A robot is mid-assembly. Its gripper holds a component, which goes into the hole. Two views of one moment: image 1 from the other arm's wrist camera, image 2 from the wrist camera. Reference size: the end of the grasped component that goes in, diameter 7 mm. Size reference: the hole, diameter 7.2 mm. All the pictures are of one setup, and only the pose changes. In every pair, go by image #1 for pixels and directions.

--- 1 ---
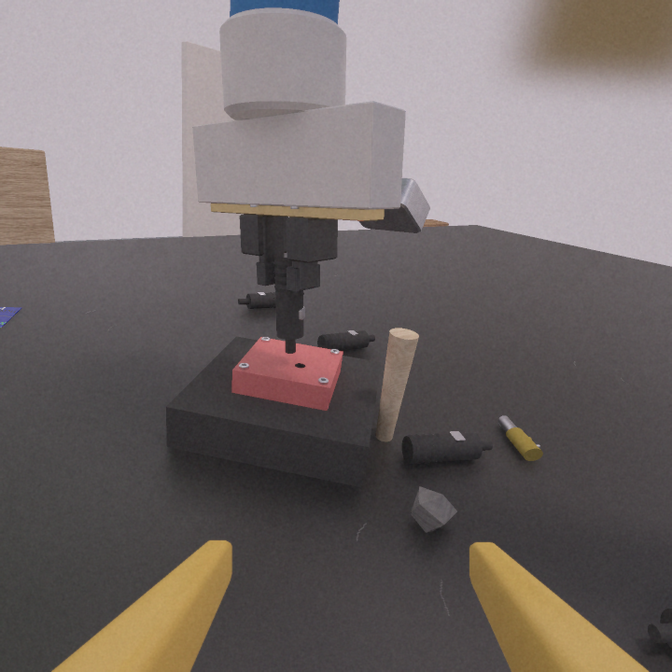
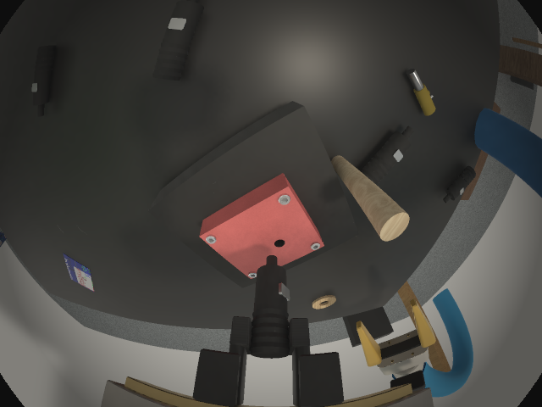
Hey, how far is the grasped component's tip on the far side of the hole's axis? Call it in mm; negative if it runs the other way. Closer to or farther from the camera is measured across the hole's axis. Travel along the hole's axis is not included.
1.1
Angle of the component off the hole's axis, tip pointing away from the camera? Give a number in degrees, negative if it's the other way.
-4.8
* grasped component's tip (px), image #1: [290, 352]
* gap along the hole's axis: 8.8 mm

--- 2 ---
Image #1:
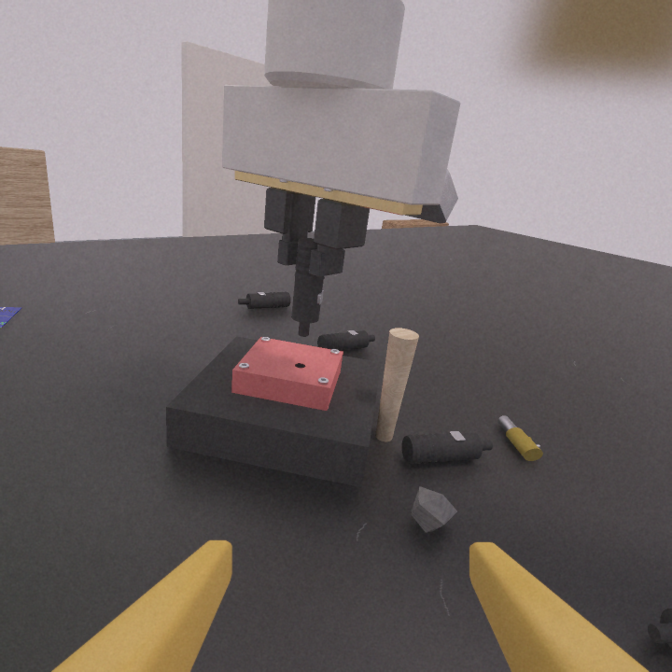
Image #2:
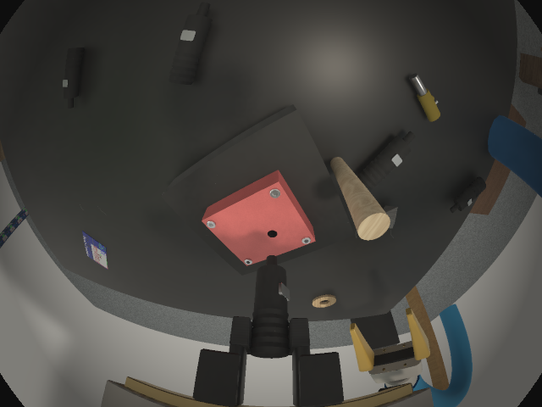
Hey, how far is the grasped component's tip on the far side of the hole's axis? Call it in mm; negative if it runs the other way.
0.0
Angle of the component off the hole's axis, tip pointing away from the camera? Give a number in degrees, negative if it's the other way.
0.0
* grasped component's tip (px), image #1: [303, 334]
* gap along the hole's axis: 22.5 mm

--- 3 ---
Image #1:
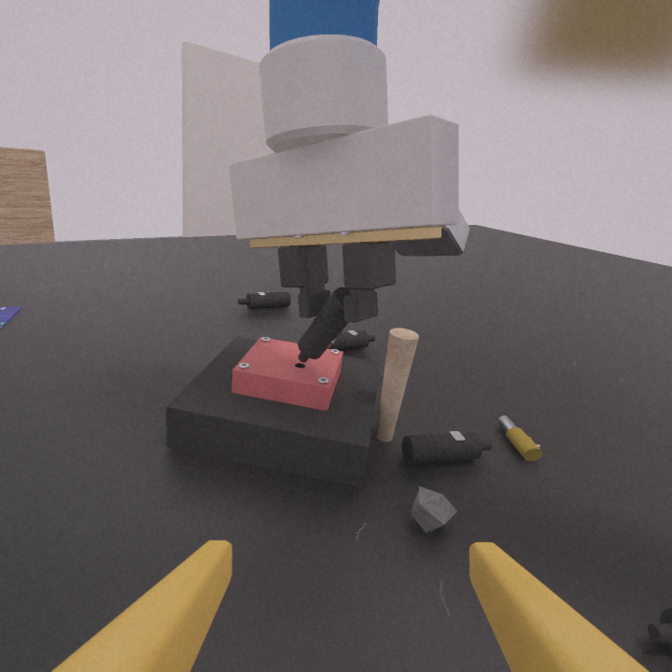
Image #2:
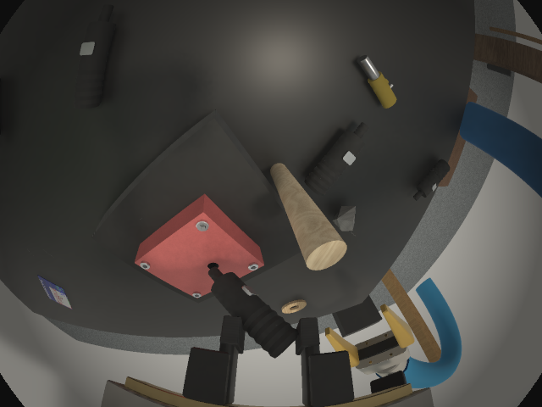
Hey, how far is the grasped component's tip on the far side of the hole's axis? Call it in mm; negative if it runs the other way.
1.4
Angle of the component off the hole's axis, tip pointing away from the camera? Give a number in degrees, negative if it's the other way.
23.2
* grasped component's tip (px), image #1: [302, 358]
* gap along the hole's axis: 4.9 mm

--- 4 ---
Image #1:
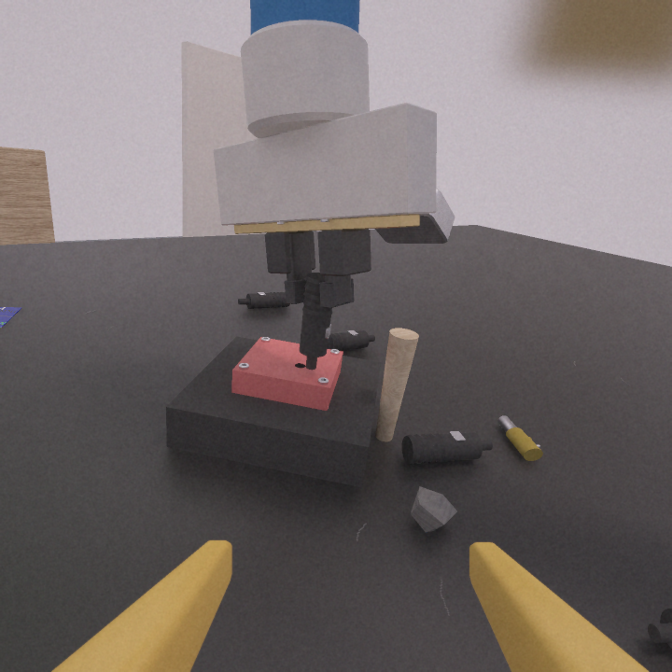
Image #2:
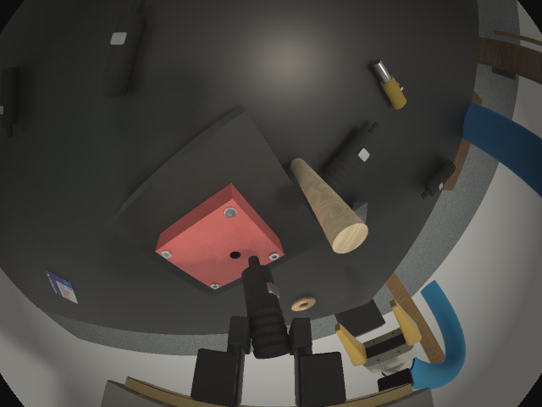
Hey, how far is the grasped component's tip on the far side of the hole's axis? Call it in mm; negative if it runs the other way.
-8.5
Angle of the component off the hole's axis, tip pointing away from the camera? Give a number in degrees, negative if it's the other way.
0.2
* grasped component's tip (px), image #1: [310, 367]
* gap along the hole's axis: 3.7 mm

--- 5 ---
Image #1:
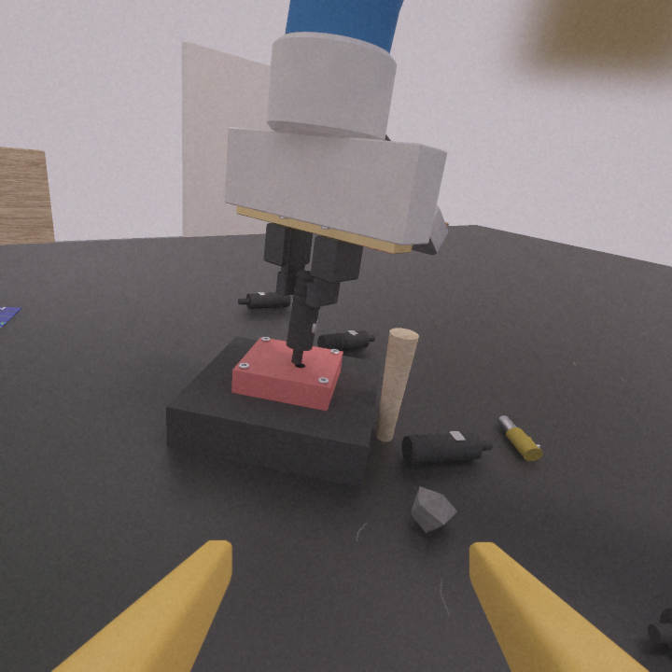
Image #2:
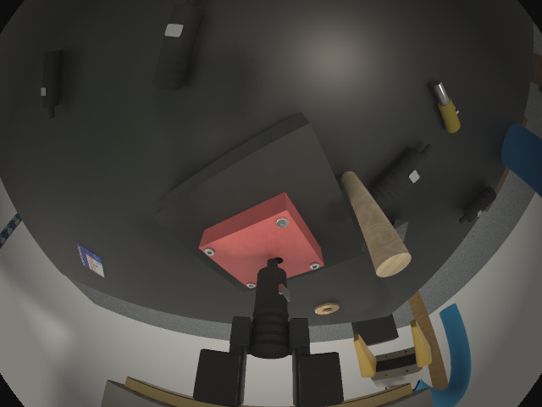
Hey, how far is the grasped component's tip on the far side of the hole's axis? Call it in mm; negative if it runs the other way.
2.2
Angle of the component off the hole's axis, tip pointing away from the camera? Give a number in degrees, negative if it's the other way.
-5.8
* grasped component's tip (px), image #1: [296, 362]
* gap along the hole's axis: 0.9 mm
